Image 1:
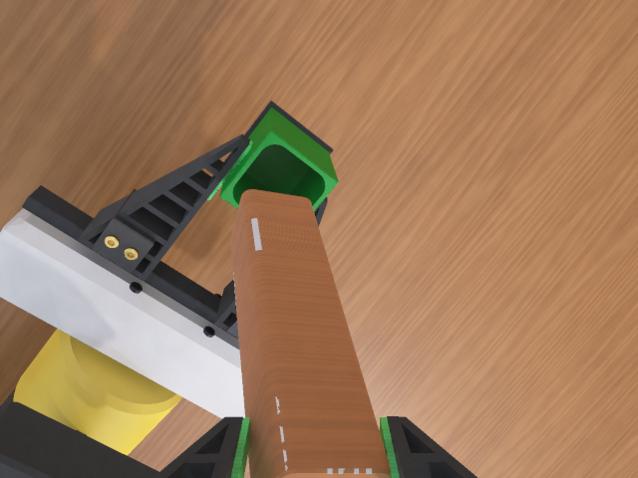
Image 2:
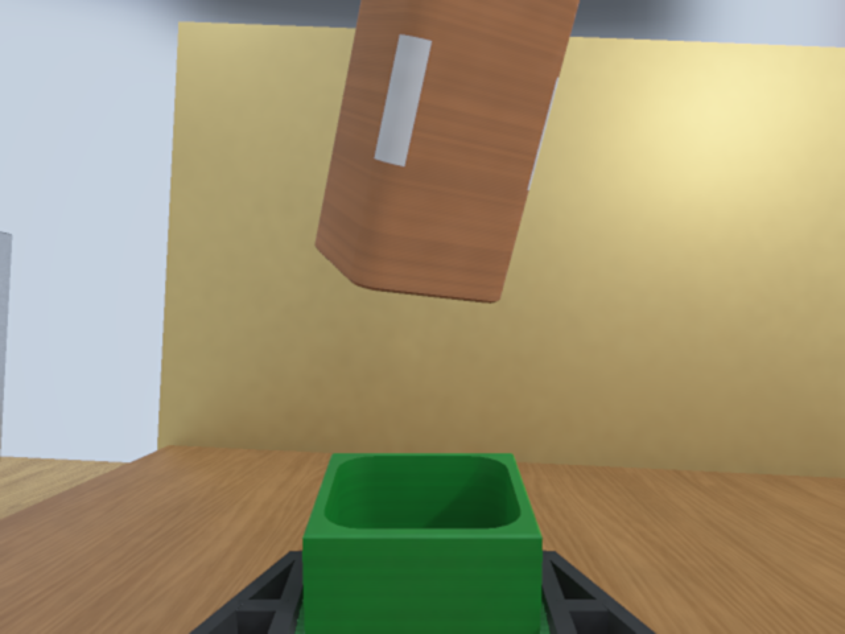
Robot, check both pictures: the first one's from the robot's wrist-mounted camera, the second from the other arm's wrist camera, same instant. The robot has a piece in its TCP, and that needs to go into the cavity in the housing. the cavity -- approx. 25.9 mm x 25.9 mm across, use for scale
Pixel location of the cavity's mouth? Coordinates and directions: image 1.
(279, 189)
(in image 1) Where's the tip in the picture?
(270, 221)
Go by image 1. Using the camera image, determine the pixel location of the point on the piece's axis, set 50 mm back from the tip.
(294, 349)
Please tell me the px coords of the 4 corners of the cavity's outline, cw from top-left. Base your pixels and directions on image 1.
(272, 137), (331, 183), (285, 237), (226, 196)
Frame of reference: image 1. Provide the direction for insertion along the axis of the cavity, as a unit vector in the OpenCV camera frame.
[-0.07, -0.41, 0.91]
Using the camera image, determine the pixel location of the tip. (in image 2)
(403, 274)
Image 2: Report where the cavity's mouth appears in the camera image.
(422, 488)
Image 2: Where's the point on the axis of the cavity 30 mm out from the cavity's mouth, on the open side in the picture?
(422, 277)
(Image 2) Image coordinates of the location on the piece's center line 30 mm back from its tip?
(456, 40)
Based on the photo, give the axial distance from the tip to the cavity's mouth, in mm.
31 mm
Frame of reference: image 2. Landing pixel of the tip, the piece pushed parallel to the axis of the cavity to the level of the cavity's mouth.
(404, 491)
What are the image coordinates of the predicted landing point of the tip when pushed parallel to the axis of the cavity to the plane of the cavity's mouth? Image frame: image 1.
(271, 188)
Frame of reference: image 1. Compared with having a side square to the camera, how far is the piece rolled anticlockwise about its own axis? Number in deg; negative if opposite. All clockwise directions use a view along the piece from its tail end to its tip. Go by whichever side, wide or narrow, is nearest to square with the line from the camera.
-22.0
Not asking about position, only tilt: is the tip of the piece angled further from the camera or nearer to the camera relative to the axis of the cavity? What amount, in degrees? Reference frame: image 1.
nearer, 12.9°
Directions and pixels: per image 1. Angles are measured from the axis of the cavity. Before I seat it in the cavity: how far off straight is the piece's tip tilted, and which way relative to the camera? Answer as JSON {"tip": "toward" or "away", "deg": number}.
{"tip": "toward", "deg": 12.9}
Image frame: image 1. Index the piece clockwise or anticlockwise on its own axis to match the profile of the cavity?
clockwise
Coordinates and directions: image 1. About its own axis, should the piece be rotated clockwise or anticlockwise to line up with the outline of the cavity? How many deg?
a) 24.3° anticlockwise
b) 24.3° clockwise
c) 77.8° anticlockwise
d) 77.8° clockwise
b
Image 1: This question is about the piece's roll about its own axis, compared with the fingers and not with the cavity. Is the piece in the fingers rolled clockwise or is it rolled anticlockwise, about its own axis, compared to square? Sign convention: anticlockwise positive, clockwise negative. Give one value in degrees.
-16.3
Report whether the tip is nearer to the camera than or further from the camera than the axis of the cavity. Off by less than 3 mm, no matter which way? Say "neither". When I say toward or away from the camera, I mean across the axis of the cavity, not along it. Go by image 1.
neither
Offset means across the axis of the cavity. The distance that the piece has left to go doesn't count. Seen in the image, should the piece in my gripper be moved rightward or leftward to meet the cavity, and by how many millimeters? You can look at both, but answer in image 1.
Rightward, 3 mm
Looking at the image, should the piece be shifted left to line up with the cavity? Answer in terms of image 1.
No
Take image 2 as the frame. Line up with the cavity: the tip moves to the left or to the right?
right
